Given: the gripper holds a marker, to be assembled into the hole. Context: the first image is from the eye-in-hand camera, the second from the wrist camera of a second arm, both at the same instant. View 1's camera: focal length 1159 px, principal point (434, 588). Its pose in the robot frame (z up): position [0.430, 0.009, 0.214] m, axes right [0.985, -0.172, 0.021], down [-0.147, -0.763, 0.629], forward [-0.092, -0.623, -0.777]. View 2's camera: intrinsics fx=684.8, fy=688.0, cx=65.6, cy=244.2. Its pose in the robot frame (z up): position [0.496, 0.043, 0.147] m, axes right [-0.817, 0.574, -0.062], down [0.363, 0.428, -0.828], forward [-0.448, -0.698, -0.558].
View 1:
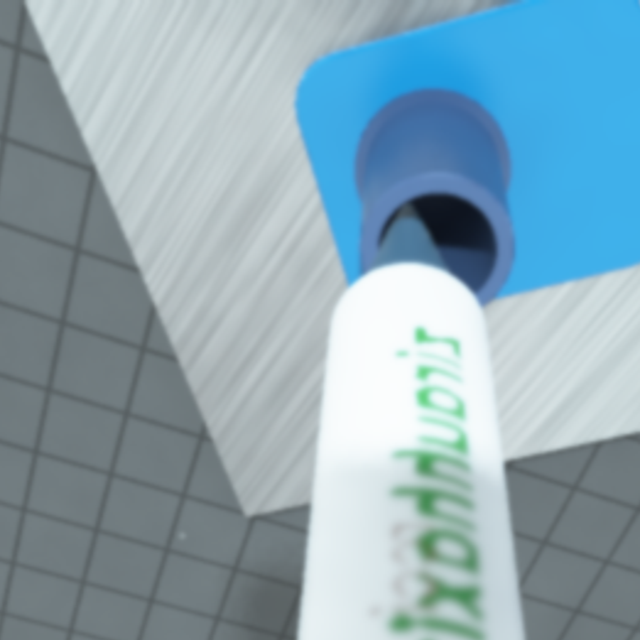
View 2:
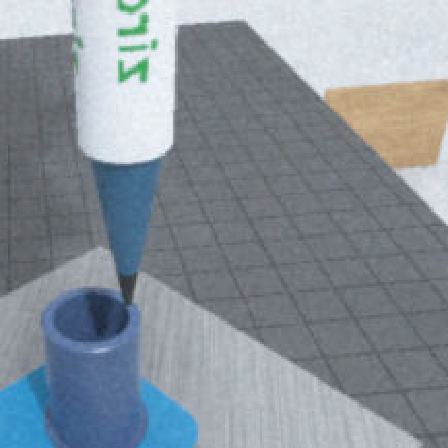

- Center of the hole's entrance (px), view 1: (437, 251)
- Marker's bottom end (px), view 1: (407, 209)
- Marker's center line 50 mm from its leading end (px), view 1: (409, 376)
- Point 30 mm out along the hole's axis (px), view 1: (442, 339)
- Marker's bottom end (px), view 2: (128, 303)
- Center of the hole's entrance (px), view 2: (90, 316)
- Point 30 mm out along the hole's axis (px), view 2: (85, 213)
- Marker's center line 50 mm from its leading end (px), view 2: (125, 96)
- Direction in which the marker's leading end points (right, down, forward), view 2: [0.06, 0.83, 0.56]
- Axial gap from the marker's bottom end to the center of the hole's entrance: 9.8 mm
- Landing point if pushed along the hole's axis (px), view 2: (128, 335)
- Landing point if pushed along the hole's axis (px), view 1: (407, 185)

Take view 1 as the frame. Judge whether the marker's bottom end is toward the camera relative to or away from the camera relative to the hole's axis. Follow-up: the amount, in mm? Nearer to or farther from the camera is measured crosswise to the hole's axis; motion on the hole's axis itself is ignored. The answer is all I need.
Toward, 10.7 mm

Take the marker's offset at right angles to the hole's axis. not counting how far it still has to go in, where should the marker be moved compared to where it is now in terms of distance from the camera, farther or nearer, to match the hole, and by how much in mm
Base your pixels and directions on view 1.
farther, 10.7 mm

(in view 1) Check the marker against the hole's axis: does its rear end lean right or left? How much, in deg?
0 degrees

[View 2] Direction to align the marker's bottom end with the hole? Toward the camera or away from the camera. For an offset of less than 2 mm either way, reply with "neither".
Away

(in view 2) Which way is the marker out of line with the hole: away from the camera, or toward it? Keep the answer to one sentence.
It is out of line toward the camera.
